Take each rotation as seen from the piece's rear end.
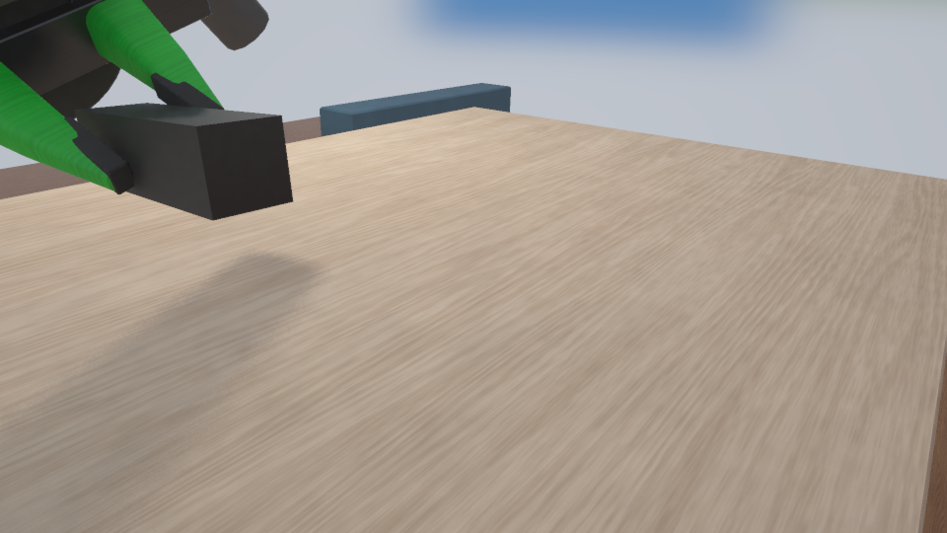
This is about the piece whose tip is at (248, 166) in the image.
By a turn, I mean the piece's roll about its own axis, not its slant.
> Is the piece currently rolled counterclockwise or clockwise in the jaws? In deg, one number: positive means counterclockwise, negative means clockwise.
21
